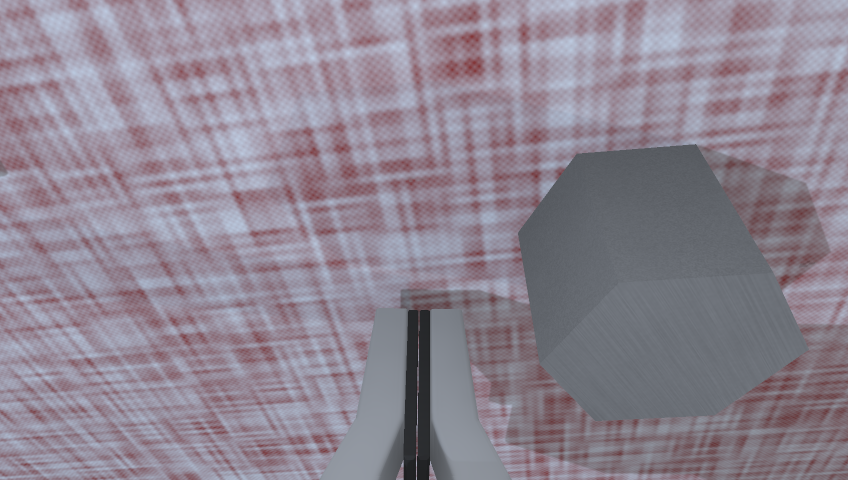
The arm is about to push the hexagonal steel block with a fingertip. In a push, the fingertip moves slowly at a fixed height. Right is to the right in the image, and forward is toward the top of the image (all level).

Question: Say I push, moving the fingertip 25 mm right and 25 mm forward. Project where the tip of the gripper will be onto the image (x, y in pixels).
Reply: (548, 249)

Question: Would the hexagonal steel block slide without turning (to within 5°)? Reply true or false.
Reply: false

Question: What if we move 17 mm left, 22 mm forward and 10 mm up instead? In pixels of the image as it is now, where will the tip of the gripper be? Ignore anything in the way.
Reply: (321, 299)

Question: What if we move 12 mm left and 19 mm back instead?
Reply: (367, 382)

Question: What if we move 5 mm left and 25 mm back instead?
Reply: (399, 395)

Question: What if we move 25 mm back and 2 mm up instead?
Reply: (417, 403)
